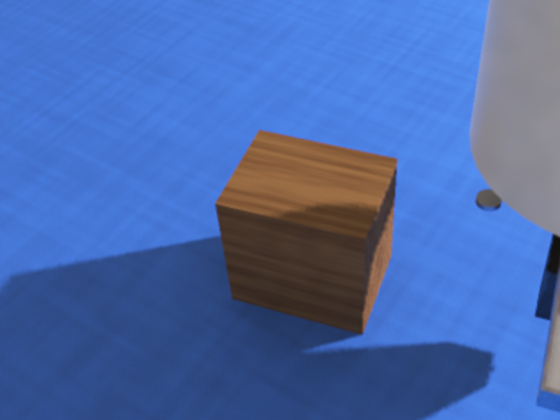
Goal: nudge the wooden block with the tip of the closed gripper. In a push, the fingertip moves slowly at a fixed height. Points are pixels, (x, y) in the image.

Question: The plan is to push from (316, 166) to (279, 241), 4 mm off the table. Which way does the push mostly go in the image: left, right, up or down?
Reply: down

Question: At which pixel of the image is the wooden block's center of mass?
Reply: (310, 232)

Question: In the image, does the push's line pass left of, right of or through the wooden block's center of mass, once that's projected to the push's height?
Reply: Left of it

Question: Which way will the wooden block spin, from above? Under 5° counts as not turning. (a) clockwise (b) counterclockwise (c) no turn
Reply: b
